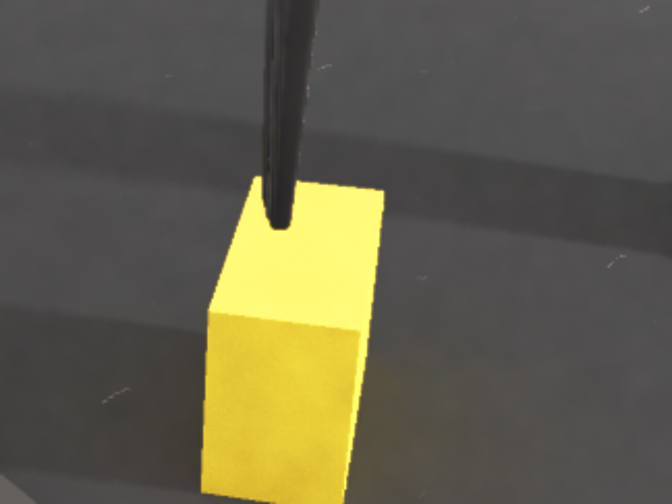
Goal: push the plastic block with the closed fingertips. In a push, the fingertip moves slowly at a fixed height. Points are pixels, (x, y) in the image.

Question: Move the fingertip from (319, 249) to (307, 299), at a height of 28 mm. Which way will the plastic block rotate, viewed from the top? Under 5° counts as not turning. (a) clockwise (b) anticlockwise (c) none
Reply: c

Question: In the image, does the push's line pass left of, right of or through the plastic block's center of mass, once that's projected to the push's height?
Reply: Through it

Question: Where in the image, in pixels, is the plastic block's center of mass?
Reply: (295, 336)

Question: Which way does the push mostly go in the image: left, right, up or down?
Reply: down
